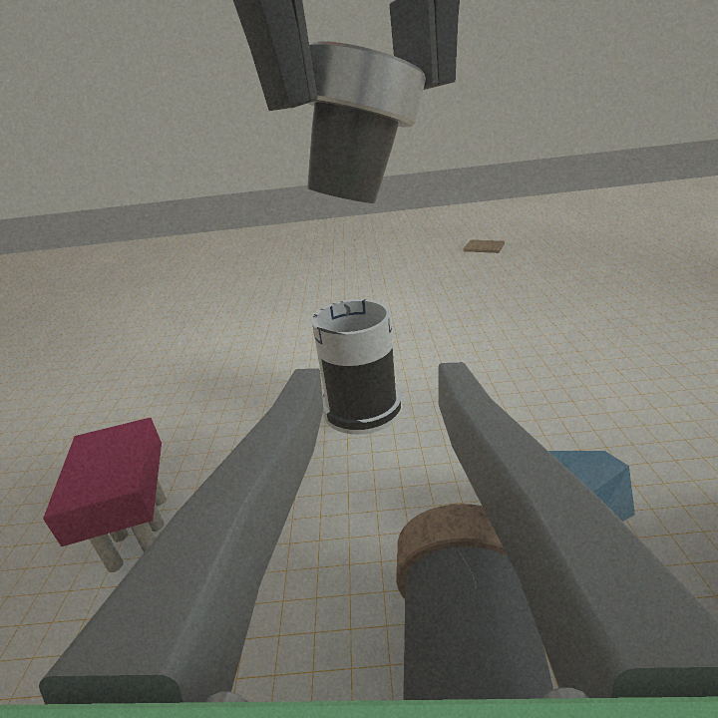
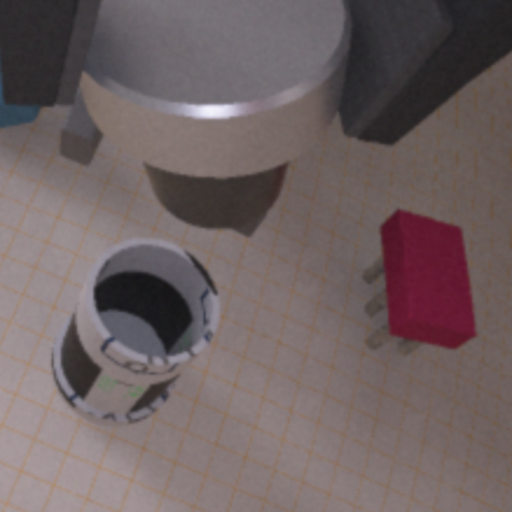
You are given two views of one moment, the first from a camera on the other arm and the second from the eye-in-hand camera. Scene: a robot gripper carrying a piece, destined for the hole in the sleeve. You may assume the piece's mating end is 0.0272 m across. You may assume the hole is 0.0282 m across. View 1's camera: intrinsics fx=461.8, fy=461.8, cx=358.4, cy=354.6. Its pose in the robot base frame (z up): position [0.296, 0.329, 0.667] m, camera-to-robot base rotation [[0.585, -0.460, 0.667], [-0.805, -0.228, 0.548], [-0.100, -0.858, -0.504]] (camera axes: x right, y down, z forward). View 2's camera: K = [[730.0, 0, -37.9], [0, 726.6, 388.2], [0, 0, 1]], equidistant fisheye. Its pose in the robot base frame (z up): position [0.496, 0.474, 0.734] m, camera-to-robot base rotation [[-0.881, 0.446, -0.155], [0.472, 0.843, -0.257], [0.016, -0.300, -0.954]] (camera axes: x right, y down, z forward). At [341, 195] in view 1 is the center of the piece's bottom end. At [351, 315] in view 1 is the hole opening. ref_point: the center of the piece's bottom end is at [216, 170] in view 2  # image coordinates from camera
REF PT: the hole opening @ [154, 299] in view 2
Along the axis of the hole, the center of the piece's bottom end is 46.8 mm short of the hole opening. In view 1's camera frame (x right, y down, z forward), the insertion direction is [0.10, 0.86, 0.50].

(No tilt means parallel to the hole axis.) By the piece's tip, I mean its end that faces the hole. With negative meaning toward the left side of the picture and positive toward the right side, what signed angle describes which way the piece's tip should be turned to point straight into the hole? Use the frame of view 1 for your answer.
+18°
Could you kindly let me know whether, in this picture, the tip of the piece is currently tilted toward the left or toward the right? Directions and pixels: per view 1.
The tip is tilted toward the left.
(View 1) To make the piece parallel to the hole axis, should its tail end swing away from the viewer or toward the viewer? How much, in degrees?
toward, 7°
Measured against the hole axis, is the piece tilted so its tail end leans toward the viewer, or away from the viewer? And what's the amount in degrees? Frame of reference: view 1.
away, 7°
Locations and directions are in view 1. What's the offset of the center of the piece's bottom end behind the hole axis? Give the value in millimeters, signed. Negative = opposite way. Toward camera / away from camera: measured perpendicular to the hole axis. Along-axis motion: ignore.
-2.9
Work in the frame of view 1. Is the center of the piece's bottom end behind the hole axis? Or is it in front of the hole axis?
in front
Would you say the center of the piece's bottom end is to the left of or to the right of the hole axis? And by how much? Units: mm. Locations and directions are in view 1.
right, 1.7 mm
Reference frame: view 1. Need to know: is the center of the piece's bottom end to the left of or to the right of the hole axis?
right
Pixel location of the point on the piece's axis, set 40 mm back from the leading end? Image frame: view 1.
[366, 62]
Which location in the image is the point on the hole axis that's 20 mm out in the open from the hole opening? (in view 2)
[179, 258]
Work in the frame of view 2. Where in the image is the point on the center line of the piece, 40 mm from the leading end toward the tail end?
[205, 1]
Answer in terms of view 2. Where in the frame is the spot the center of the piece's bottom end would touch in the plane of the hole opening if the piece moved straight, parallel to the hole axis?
[151, 285]
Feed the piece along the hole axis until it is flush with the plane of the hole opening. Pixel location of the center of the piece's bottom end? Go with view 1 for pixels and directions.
[355, 318]
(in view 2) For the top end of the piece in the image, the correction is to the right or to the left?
right
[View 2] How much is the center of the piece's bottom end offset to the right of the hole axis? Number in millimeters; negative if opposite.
-0.4
